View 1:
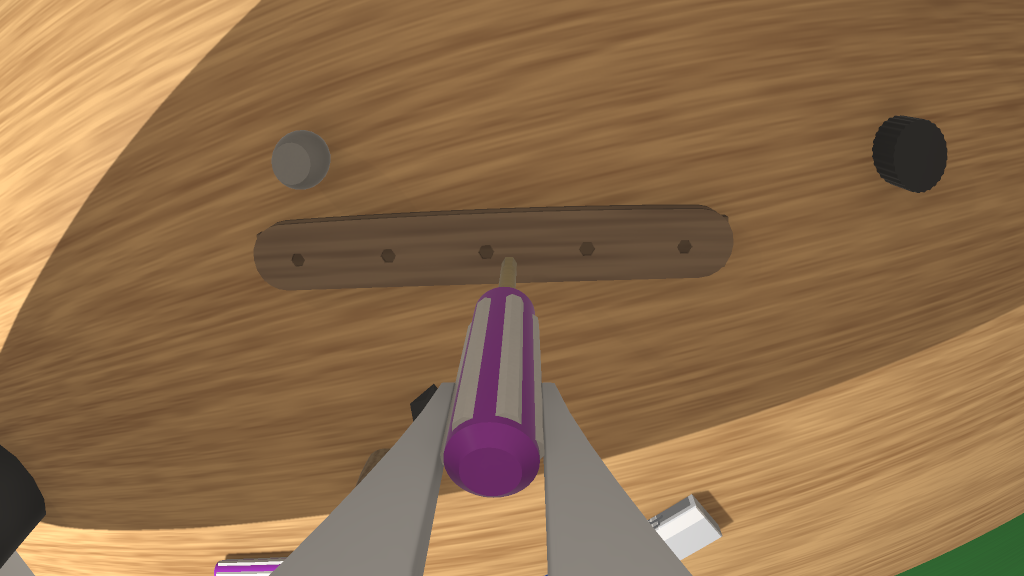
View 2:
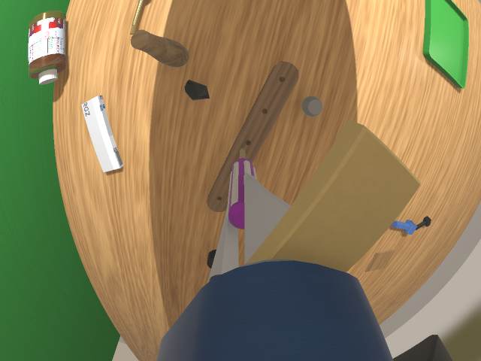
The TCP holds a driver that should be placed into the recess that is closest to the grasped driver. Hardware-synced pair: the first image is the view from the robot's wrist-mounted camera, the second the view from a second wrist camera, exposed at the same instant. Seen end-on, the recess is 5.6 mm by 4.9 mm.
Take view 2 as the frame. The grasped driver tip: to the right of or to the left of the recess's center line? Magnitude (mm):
Left, 6.4 mm
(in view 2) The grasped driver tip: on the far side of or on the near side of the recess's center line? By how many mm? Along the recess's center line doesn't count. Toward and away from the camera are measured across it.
Far side, 5.8 mm
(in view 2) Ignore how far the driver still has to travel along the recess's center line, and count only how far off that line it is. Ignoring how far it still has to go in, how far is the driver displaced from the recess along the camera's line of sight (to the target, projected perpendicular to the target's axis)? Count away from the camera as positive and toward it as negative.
+5.8 mm
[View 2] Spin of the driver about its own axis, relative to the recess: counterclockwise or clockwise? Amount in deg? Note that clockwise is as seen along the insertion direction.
Clockwise, 1.5°
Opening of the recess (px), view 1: (486, 252)
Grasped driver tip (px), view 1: (509, 263)
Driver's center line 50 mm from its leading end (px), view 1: (504, 320)
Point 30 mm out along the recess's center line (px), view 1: (479, 280)
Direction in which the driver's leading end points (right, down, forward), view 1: [0.01, -0.35, 0.94]
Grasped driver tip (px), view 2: (242, 150)
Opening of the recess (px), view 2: (248, 142)
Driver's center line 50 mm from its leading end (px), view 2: (243, 169)
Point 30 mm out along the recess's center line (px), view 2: (249, 151)
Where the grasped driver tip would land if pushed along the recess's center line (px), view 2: (242, 148)
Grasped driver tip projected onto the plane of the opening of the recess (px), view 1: (509, 258)
